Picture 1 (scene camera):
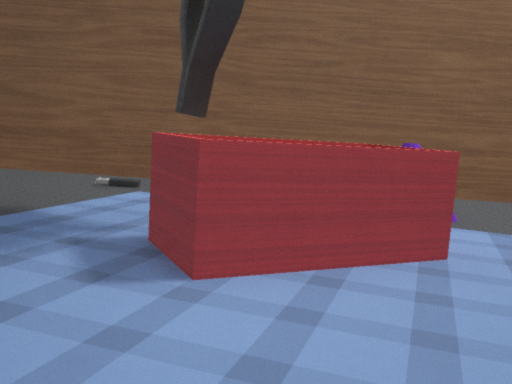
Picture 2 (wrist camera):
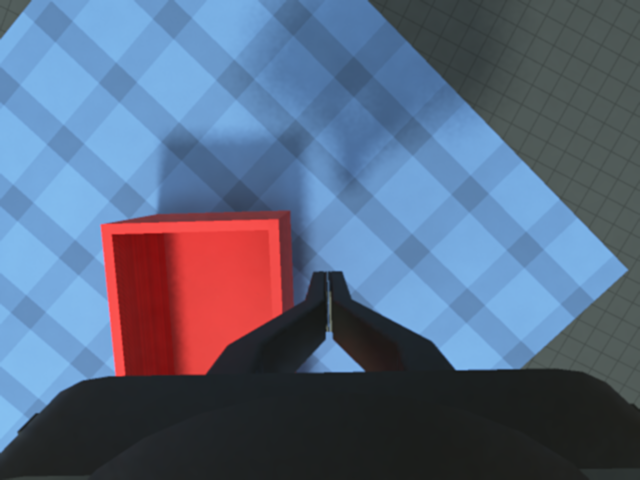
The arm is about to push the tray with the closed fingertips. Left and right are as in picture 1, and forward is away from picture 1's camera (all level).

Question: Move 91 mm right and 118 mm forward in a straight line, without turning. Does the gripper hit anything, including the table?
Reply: No.
